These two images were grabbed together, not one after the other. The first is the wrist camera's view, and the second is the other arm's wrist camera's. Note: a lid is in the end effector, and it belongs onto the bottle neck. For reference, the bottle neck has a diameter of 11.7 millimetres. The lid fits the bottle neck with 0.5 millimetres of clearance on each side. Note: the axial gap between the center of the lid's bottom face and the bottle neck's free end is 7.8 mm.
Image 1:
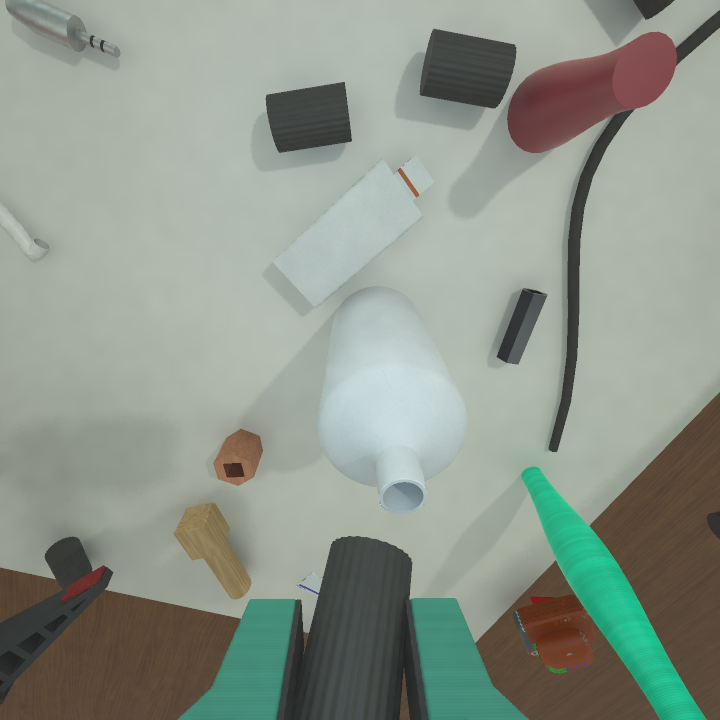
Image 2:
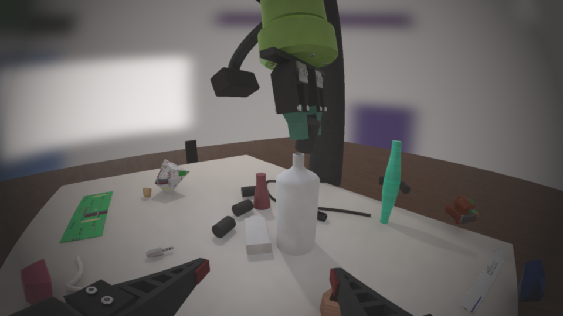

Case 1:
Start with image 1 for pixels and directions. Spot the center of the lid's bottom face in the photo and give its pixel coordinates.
(370, 555)

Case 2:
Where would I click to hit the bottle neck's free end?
(403, 497)

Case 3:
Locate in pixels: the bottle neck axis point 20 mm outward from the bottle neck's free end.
(416, 582)

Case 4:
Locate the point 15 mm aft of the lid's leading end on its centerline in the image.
(357, 635)

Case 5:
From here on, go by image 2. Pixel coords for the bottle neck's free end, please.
(298, 154)

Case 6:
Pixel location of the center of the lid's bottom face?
(304, 148)

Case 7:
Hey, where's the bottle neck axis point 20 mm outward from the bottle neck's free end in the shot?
(299, 134)

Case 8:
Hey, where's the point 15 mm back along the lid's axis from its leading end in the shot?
(307, 134)

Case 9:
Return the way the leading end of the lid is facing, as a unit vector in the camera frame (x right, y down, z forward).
[-0.14, 0.84, 0.53]

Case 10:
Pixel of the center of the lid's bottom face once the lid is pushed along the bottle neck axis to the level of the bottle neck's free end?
(304, 156)

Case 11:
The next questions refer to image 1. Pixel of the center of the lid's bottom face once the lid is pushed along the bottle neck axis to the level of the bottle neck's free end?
(369, 525)

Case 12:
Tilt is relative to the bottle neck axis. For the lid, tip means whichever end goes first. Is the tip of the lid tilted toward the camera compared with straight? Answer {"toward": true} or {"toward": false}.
{"toward": true}

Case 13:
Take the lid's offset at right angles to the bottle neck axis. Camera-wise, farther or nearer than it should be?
Farther

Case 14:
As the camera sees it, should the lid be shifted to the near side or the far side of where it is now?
the near side

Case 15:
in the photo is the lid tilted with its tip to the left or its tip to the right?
right

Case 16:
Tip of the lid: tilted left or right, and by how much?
Right by 14°

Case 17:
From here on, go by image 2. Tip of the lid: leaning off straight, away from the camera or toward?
Away

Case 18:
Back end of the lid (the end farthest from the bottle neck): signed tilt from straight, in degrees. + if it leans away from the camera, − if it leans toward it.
-18°

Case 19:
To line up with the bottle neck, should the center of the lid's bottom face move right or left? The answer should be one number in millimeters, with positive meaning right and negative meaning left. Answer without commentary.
-5

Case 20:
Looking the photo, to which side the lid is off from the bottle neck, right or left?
Right

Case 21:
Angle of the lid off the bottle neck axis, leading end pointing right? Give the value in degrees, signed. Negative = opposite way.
-9

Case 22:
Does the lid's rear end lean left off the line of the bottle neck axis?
No

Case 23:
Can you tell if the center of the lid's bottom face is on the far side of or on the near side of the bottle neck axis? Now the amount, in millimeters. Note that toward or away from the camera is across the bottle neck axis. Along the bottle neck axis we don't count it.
11 mm to the near side

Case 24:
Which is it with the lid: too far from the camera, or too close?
Too close to the camera, 11 mm.
